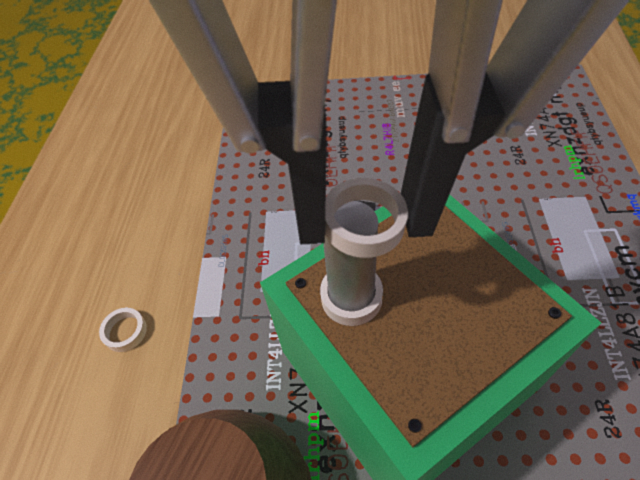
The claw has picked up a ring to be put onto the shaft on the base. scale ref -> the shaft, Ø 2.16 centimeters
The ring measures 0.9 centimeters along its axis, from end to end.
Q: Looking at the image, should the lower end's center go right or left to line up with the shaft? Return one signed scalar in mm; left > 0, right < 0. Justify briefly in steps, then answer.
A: Lower end at x=363, y=224, shaft at x=349, y=222
Gap along the axis ≈ 7.2 mm
Pushed straight on, it lands at x=363, y=235
Its miss has a component of 13.5 px right
Scale that way ≈ 2.68 px/mm
Offset = 13.5 / 2.68 = 5.0 mm
Answer: 5.0

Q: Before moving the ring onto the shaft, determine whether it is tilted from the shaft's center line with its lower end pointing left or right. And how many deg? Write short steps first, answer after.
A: Lower end at x=363, y=224
10 mm back along its center line: x=365, y=206
If it were straight, that would be at x=363, y=206
The difference has a component of 1.9 px right
At about 2.94 px/mm, that's 1.9 / 2.94 = 0.6 mm
Its top leans asin(0.6 / 10) = 3° that way, so its lower end points left
Answer: 3° left

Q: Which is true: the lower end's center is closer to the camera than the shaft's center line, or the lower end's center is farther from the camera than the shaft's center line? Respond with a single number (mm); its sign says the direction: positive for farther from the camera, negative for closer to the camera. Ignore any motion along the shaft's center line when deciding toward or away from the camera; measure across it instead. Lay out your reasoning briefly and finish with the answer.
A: Lower end at x=363, y=224, shaft at x=349, y=222
Gap along the axis ≈ 7.2 mm
Pushed straight on, it lands at x=363, y=235
Its miss has a component of 13.5 px closer to the camera
Scale that way ≈ 2.15 px/mm
Offset = 13.5 / 2.15 = 6.3 mm
Answer: -6.3

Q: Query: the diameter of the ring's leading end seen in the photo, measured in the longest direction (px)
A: 81

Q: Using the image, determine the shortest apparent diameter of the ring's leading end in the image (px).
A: 64

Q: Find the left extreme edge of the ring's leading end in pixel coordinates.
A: x=323, y=222

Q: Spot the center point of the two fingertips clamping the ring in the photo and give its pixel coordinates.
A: x=363, y=219

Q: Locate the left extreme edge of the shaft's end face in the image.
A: x=321, y=222

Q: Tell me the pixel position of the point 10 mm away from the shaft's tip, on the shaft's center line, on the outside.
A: x=349, y=205

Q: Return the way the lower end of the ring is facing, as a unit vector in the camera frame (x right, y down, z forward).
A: [0.00, 0.58, 0.82]

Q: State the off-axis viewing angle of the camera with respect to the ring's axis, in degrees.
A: 37
